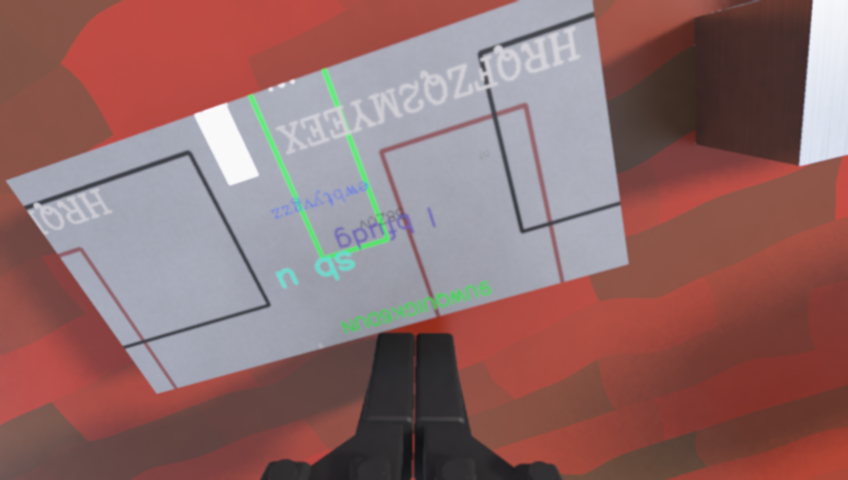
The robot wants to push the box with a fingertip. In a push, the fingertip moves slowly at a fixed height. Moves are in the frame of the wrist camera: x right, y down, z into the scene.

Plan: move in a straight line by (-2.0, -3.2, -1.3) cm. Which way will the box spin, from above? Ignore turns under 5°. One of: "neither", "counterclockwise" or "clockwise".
clockwise
